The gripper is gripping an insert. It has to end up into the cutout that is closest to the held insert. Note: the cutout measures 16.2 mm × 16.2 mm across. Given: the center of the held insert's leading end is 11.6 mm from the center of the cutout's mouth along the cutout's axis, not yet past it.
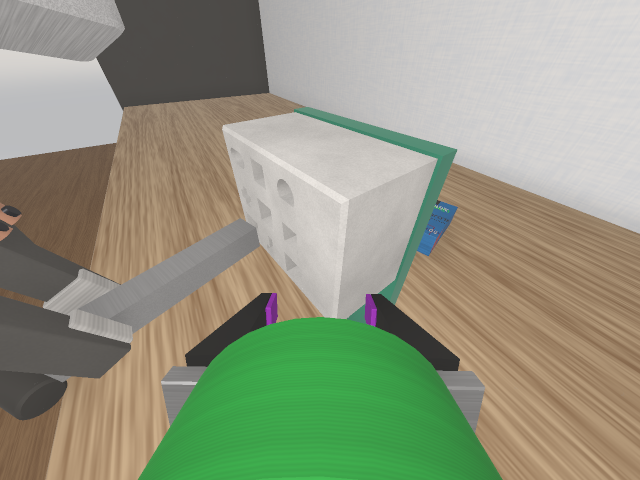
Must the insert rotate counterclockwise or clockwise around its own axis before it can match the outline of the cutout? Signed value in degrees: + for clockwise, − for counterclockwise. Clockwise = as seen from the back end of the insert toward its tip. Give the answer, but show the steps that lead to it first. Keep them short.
Across its tip, its midline runs from [248, 222] to [252, 240]
Matched to the cutout, that would run from [247, 222] to [252, 240]
So it's rolled about 1° clockwise
Final answer: -1

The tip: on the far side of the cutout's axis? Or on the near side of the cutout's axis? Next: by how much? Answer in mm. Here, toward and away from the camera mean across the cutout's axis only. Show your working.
Tip at [250, 232], cutout at [265, 214]
Gap along the axis ≈ 11.6 mm
Pushed straight in, it lands at [267, 224]
Its miss has a component of 2.2 px to the far side
Scale that way ≈ 0.52 px/mm
Offset = 2.2 / 0.52 = 4.2 mm
Final answer: 4.2 mm to the far side

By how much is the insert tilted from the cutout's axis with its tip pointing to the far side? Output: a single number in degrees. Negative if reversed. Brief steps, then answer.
If it were straight, the insert would be seen about 77° from end-on
It's seen about 67° from end-on
Its back end leans 77 - 67 = 10° to the near side, so its tip points to the far side
Final answer: 10

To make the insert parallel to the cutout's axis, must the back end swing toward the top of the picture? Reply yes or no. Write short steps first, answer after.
Tip at [250, 232]
50 mm back along its center line: [163, 286]
If it were straight, that would be at [156, 272]
The difference has a component of 14.5 px toward the bottom of the picture
At about 2.11 px/mm, that's 14.5 / 2.11 = 6.9 mm
Its back end leans asin(6.9 / 50) = 8° that way, so its tip points toward the top of the picture
Final answer: Yes

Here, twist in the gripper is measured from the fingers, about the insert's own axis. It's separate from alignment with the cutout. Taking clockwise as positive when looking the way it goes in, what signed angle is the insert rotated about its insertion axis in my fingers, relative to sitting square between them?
8°

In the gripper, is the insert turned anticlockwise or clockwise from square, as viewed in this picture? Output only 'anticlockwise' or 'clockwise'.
clockwise

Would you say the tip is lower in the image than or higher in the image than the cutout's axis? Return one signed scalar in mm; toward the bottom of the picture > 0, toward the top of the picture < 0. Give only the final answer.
5.9

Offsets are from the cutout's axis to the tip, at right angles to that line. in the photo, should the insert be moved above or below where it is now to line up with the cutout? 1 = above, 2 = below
1
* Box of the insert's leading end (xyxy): [240, 217, 260, 245]
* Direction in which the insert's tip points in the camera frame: [0.63, -0.51, 0.59]
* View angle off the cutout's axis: 72 degrees
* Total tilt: 13 degrees
